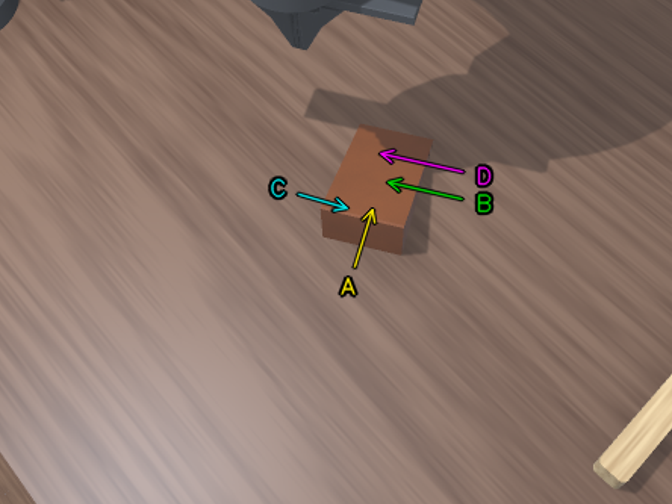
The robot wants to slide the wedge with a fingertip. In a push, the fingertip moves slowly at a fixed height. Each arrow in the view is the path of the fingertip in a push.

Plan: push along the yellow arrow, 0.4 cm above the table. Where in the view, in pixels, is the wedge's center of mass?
[375, 194]

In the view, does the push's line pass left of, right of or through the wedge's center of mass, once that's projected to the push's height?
Through it

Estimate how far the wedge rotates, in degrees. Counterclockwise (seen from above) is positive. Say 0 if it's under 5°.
0
